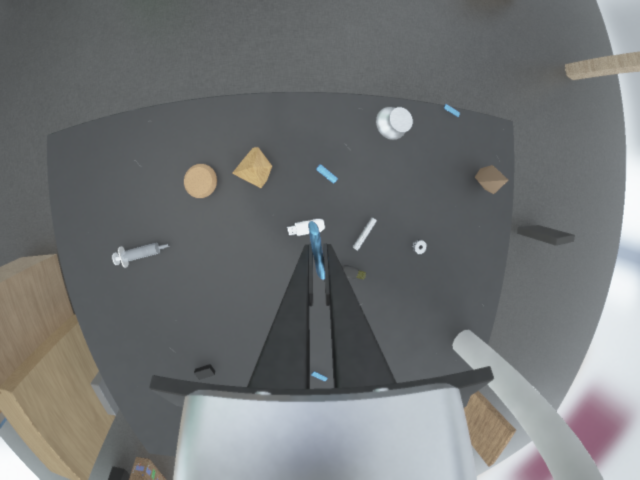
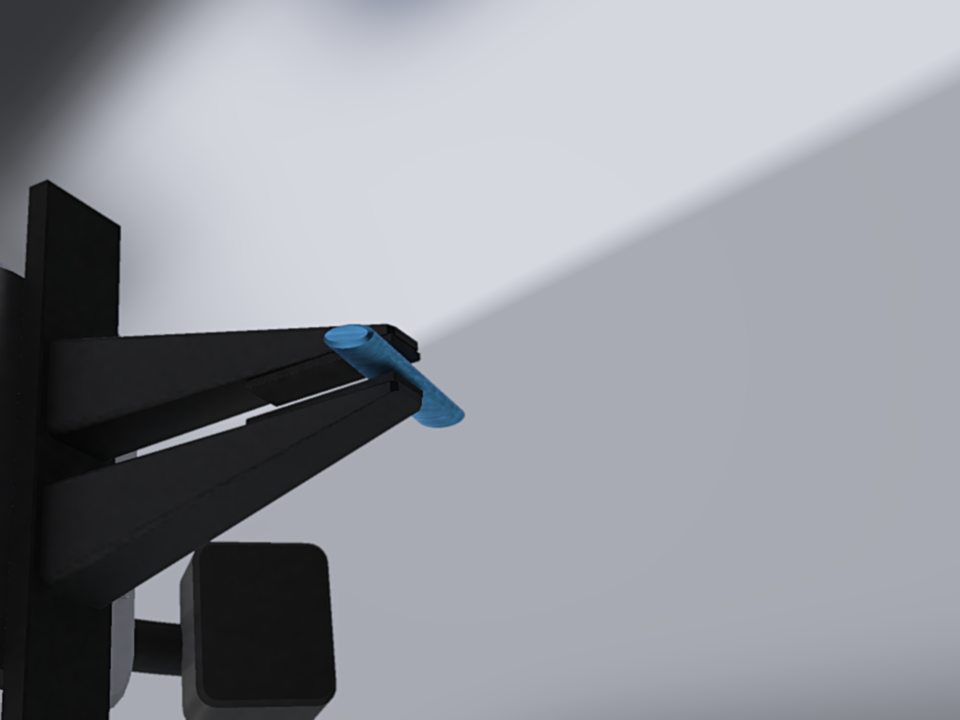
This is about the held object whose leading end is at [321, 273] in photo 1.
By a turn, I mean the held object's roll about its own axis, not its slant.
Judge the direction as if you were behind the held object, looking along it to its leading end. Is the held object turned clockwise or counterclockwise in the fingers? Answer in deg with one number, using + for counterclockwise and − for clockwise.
15
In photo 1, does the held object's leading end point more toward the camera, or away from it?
away
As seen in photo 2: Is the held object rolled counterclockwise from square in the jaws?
no
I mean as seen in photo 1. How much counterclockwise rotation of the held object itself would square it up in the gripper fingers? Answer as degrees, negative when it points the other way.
-15
